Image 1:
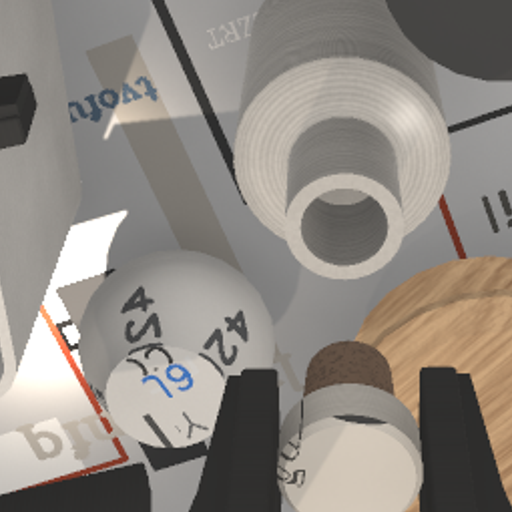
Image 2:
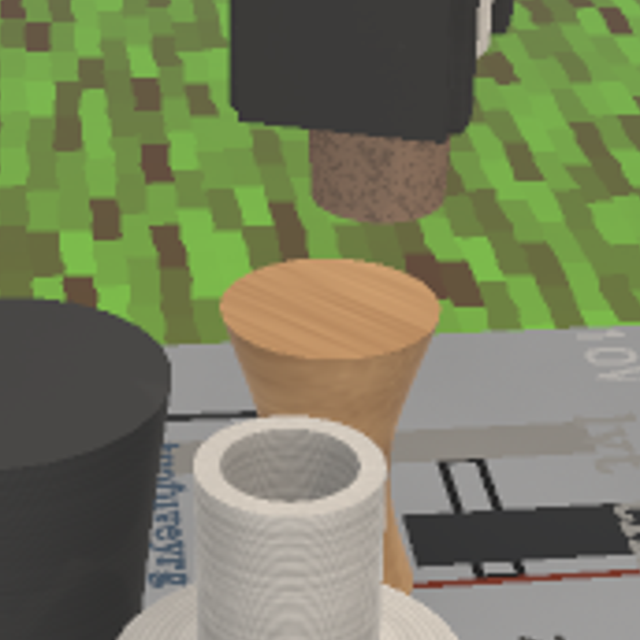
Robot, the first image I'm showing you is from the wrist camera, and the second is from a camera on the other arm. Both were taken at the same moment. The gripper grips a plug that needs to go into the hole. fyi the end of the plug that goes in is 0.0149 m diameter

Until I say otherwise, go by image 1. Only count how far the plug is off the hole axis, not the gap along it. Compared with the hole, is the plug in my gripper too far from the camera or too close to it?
It's too far from the camera.
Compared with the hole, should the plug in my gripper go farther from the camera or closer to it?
It should go closer to the camera.
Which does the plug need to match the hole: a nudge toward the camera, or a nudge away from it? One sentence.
It needs a nudge toward the camera.
